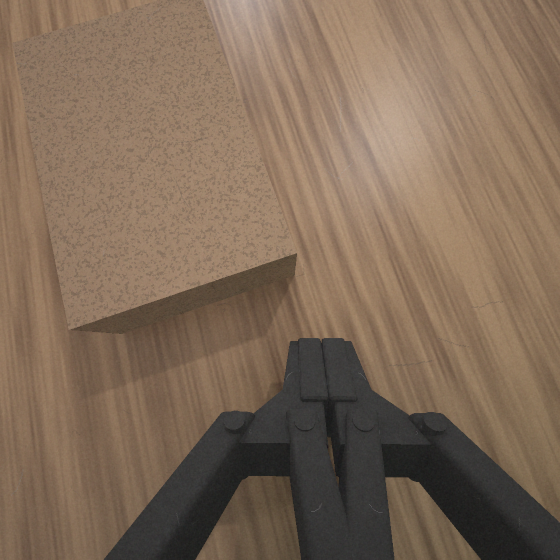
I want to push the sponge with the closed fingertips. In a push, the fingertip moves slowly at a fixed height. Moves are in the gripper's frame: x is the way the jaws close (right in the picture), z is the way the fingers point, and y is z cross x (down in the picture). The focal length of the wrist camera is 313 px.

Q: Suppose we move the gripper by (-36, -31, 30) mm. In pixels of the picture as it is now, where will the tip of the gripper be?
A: (208, 226)

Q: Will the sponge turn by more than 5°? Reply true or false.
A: false

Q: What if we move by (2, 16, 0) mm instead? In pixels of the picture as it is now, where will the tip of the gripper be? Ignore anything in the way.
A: (322, 391)

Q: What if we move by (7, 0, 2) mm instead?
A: (343, 353)

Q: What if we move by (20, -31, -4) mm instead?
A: (410, 277)

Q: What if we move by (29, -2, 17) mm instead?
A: (398, 315)
